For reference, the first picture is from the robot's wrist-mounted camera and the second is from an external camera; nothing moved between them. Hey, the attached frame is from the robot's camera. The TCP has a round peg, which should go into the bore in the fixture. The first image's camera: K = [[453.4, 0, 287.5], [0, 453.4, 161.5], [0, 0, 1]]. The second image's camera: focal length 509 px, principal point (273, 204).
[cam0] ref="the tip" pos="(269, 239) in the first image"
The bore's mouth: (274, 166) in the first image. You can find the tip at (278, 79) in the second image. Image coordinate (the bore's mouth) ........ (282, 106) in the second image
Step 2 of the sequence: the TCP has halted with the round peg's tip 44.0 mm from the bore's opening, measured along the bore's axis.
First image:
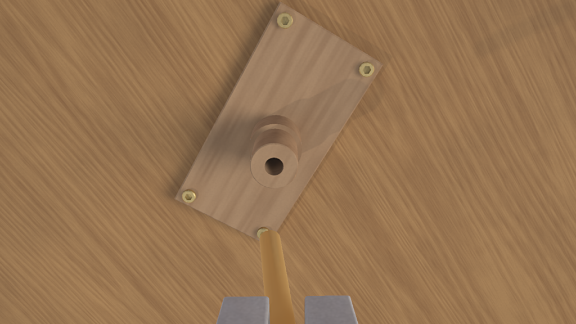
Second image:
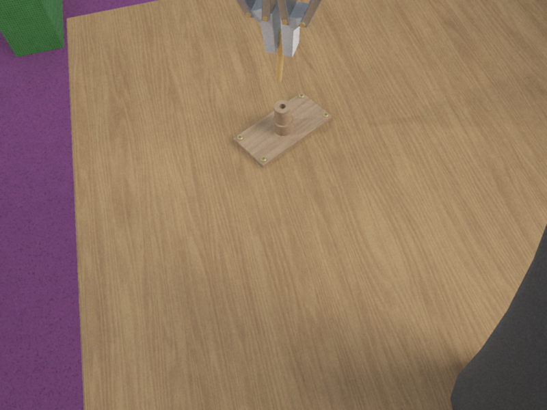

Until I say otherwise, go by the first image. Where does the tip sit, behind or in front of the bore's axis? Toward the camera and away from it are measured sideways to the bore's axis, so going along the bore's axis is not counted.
Behind

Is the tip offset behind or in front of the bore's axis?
Behind

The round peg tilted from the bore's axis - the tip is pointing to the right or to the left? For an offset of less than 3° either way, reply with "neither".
Left

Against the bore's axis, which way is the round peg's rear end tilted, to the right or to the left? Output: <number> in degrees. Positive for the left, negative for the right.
-6
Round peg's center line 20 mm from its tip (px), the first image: (275, 278)
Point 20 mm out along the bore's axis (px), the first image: (272, 187)
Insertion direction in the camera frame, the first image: [0.00, -0.34, 0.94]
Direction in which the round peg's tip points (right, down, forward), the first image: [-0.10, -0.34, 0.94]
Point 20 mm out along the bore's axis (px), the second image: (281, 92)
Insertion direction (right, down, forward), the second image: [0.05, 0.53, 0.85]
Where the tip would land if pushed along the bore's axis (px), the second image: (280, 110)
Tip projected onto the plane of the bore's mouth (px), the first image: (273, 182)

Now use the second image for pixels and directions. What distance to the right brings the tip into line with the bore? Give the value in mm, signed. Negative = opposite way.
+2.5

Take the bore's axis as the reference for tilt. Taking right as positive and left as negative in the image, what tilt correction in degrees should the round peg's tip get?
6°

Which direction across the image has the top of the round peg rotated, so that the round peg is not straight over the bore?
Right
